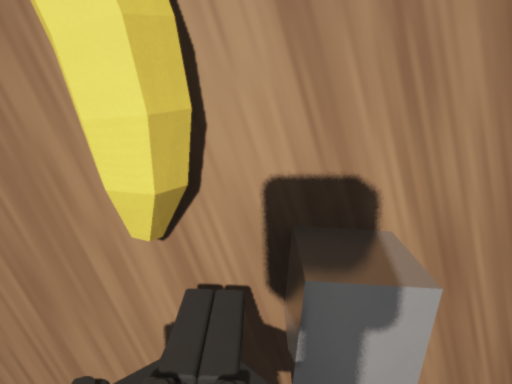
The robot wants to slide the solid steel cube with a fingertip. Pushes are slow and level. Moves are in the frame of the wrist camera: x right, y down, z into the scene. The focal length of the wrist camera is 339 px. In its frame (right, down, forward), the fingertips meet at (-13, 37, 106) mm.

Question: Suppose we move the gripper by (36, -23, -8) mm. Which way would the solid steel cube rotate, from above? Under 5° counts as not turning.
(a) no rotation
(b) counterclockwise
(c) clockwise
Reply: c

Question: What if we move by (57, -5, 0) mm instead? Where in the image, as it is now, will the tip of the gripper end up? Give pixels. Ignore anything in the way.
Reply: (395, 293)

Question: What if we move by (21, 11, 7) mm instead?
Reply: (281, 337)
